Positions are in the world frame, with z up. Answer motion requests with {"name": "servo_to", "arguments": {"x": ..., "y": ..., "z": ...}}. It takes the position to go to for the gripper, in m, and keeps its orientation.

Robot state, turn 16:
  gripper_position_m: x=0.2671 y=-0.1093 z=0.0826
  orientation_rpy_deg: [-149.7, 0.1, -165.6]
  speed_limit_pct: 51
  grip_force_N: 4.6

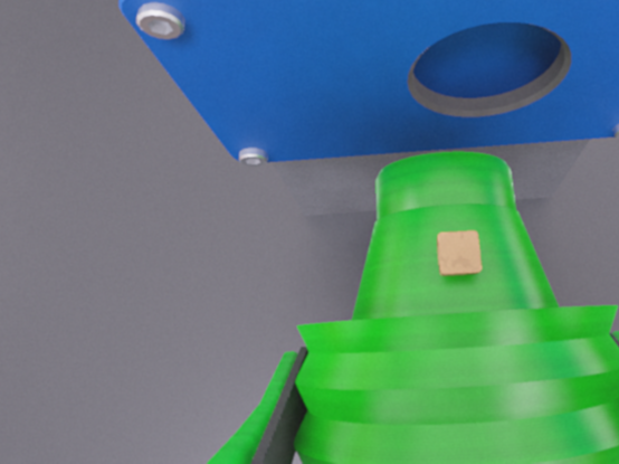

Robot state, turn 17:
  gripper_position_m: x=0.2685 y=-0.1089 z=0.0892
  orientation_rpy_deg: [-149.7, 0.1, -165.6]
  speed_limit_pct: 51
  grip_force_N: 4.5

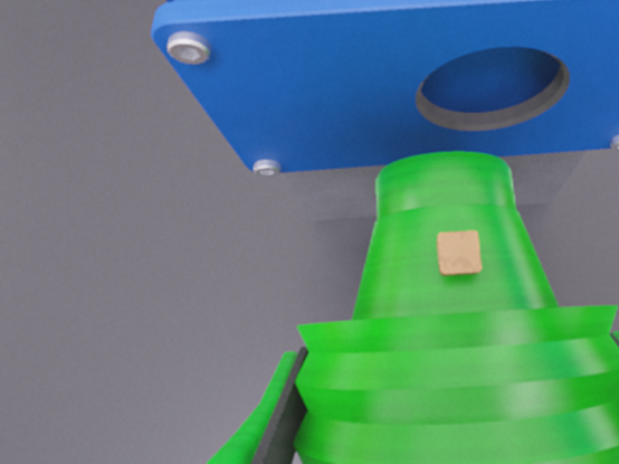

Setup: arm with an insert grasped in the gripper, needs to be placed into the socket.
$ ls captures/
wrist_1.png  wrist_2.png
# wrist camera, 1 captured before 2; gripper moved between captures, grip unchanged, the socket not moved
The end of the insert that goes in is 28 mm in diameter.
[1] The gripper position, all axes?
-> x=0.2685 y=-0.1089 z=0.0892
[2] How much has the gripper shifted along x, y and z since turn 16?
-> x=0.0014 y=0.0004 z=0.0066
